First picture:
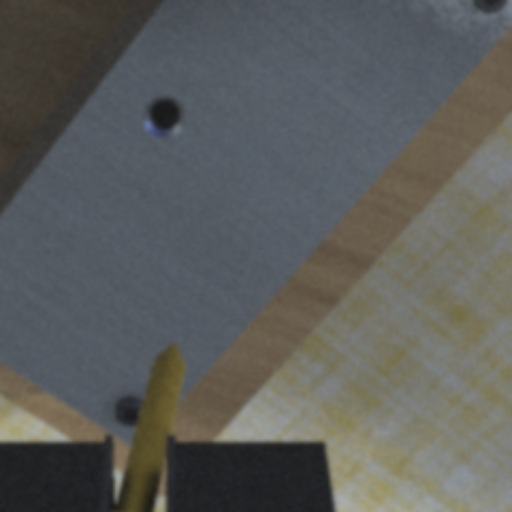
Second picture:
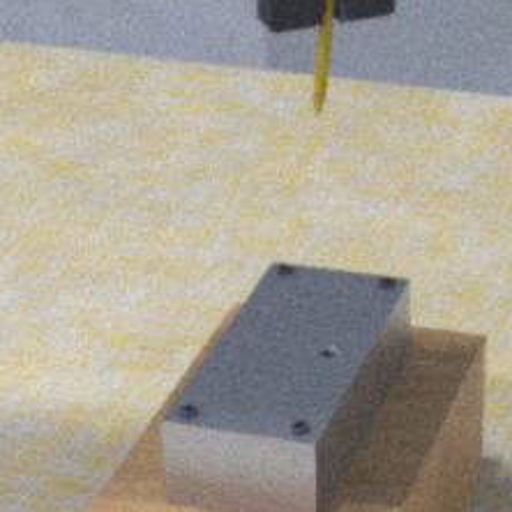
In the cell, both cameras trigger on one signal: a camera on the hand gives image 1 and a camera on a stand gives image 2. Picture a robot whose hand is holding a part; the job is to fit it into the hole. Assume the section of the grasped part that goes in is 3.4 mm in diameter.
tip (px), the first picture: [174, 344]
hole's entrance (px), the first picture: [164, 117]
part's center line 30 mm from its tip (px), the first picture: [136, 499]
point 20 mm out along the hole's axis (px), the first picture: [162, 167]
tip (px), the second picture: [317, 117]
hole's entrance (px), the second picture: [328, 351]
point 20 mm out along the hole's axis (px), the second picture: [327, 284]
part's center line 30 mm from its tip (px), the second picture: [328, 4]
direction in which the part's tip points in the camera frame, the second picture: [-0.03, 0.90, 0.44]
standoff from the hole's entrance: 67.1 mm
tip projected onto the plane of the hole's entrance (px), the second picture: [318, 350]
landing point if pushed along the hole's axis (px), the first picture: [178, 129]

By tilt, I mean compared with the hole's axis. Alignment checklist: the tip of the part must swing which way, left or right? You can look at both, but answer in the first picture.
left

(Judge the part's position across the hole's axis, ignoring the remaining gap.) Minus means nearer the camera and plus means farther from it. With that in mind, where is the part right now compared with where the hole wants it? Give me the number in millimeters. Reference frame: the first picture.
+1.8 mm

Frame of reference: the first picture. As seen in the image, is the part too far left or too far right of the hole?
Too far right

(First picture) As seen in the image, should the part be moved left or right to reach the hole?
Left

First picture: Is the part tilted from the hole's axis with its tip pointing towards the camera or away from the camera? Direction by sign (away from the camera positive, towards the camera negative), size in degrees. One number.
0

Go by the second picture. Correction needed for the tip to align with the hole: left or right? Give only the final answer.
right

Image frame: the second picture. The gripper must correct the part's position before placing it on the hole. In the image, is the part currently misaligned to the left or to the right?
To the left

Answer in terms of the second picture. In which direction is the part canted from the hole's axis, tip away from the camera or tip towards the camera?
towards

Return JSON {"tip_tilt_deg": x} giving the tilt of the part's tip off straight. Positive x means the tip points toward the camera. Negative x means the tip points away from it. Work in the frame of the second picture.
{"tip_tilt_deg": 2}

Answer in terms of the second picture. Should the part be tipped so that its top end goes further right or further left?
left
